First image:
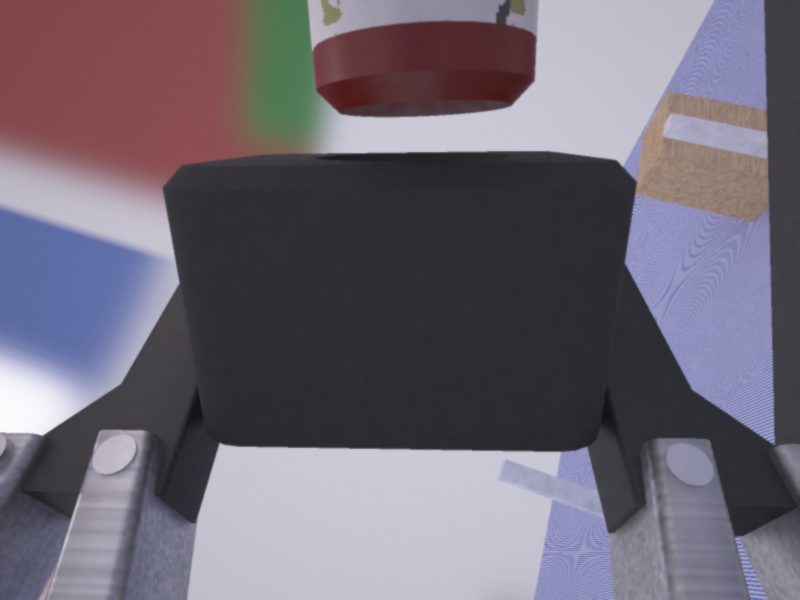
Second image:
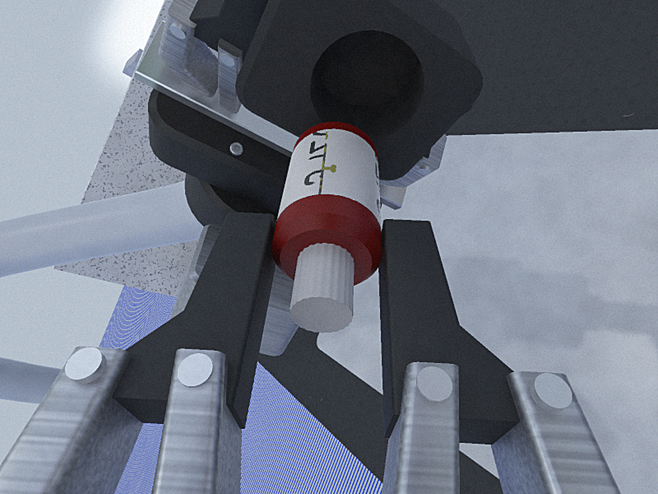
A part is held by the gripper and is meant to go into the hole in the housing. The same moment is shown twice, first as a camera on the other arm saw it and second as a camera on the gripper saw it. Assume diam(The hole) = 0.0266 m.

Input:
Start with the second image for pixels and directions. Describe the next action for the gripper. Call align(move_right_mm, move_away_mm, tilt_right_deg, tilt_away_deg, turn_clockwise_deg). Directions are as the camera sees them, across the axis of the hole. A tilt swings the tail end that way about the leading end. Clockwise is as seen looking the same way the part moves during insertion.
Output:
align(7.1, -14.8, 0, 3, 0)
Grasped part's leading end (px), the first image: (424, 110)
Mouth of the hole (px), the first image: (412, 156)
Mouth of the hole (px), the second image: (366, 91)
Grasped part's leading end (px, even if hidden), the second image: (335, 156)
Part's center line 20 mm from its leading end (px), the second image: (330, 207)
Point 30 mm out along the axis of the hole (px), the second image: (367, 170)
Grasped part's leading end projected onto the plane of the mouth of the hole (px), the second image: (336, 145)
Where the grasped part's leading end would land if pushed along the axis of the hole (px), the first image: (424, 162)

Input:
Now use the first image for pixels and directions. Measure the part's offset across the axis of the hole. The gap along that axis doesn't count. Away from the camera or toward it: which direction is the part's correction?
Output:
Away from the camera.

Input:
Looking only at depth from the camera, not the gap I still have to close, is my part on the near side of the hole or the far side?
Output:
It's on the near side.

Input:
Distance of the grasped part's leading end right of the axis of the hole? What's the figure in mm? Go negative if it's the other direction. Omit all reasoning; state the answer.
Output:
1

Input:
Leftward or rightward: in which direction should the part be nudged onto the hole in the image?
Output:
Leftward
